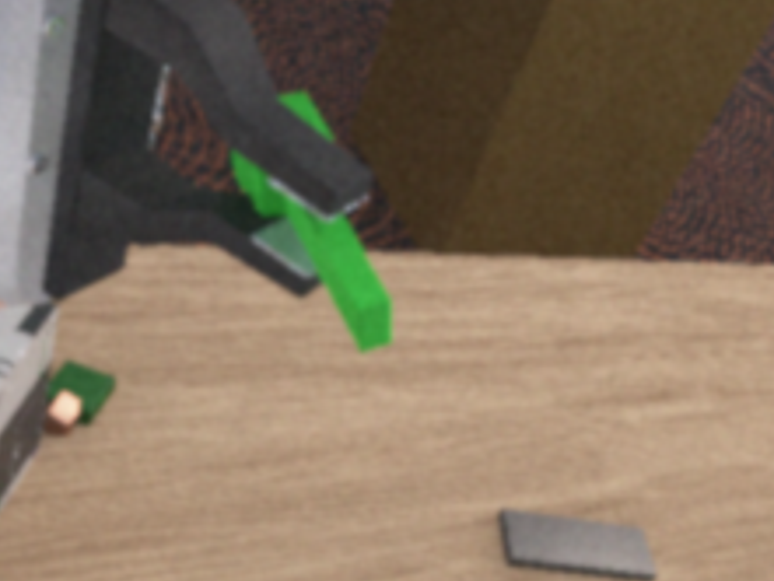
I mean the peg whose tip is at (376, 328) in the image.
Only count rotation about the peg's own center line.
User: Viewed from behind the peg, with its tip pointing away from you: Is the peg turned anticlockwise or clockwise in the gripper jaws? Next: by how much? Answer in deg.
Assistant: clockwise, 21°
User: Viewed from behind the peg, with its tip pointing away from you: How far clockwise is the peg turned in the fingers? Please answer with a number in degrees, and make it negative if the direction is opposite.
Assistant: 21
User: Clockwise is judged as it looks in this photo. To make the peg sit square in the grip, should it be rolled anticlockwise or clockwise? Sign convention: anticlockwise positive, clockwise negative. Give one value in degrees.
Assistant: -21
